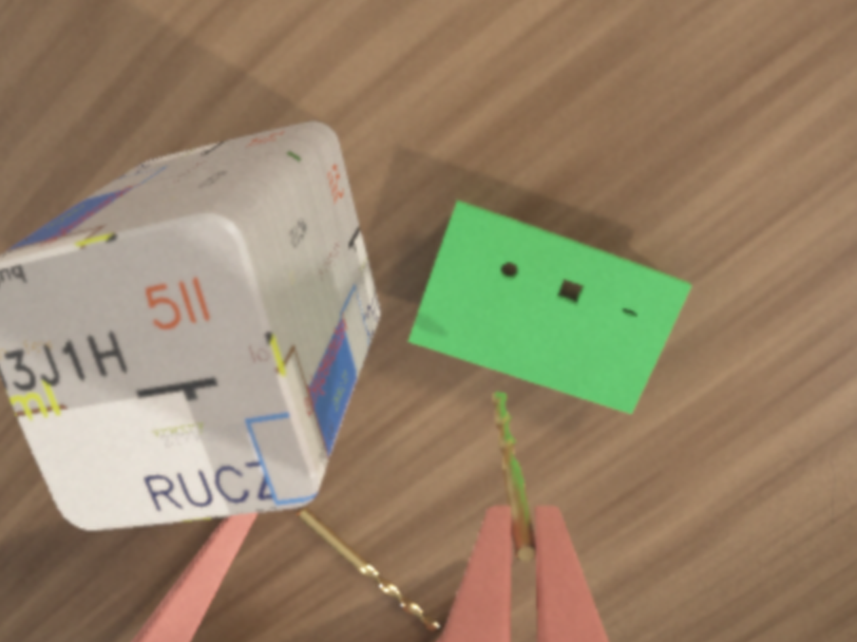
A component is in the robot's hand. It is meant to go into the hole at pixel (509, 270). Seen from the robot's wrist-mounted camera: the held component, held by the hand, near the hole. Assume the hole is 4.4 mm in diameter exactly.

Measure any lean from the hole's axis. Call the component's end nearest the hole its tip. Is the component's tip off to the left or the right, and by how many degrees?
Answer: The left, 6°
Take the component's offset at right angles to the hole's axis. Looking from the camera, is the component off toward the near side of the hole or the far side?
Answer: Far side
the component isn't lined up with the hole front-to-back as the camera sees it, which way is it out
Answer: back, away from the camera
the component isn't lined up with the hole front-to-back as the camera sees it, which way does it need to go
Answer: forward, toward the camera
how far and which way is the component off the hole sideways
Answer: 1 mm left
